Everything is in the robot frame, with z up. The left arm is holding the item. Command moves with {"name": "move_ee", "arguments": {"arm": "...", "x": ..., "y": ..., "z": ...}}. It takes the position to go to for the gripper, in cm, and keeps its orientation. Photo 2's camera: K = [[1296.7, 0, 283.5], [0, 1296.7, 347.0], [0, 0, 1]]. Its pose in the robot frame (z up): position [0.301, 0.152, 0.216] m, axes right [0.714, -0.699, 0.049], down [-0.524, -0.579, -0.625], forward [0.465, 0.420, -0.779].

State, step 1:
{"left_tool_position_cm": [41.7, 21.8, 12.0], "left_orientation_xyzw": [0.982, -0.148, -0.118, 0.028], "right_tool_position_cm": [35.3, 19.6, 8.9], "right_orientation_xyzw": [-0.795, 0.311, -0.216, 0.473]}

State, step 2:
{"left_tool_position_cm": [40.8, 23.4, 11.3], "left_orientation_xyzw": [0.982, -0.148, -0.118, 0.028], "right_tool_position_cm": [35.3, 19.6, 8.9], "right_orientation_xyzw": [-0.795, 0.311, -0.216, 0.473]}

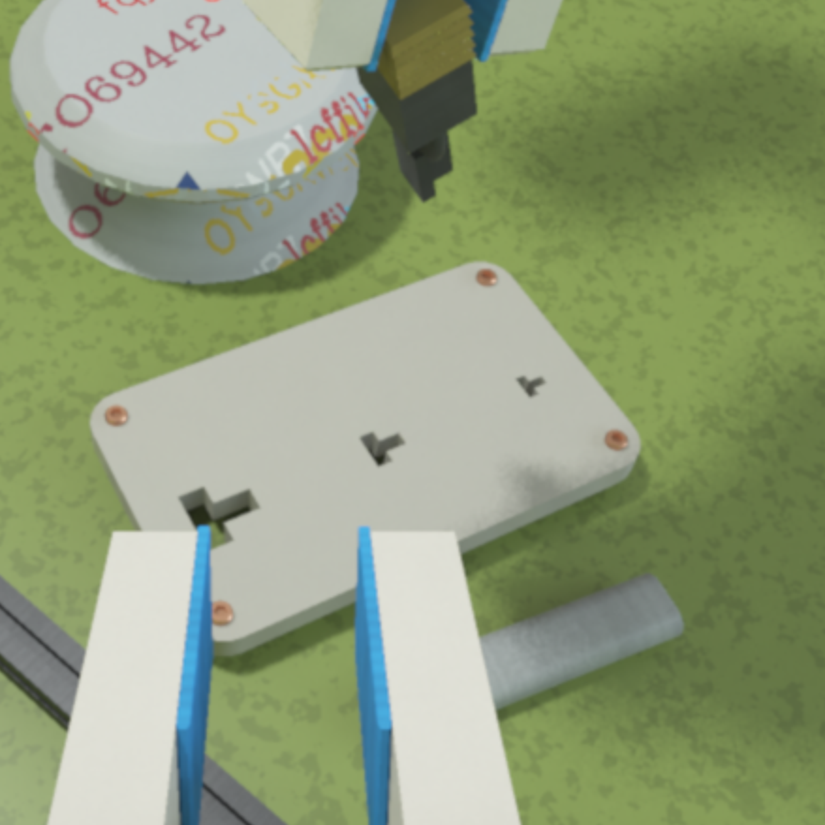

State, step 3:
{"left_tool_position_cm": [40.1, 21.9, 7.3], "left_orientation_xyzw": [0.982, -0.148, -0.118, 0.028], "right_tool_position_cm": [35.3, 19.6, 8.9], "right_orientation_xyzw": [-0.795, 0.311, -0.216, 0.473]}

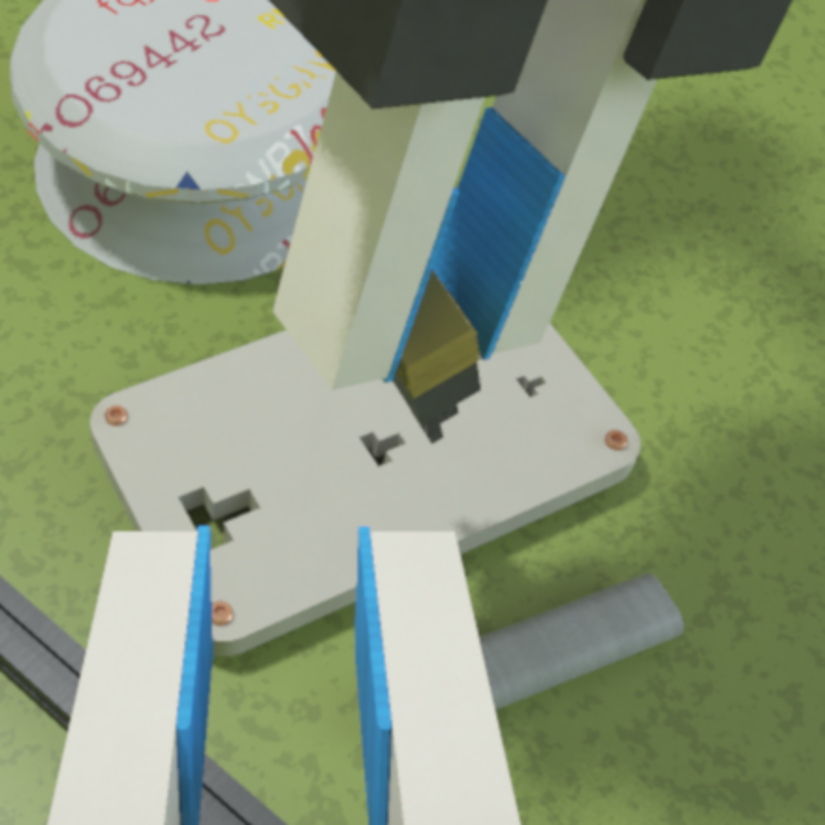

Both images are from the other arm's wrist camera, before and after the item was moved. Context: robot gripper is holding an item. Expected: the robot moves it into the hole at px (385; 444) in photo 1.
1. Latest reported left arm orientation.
[0.982, -0.148, -0.118, 0.028]

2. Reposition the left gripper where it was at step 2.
{"name": "move_ee", "arguments": {"arm": "left", "x": 40.8, "y": 23.4, "z": 11.3}}

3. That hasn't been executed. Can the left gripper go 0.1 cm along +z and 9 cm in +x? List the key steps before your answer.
Now at [40.1, 21.9, 7.3]
Move by [9.0, 0.0, 0.1]
x: 40.1 + 9.0 = 49.1
y: 21.9 + 0.0 = 21.9
z: 7.3 + 0.1 = 7.4
Answer: {"name": "move_ee", "arguments": {"arm": "left", "x": 49.1, "y": 21.9, "z": 7.4}}
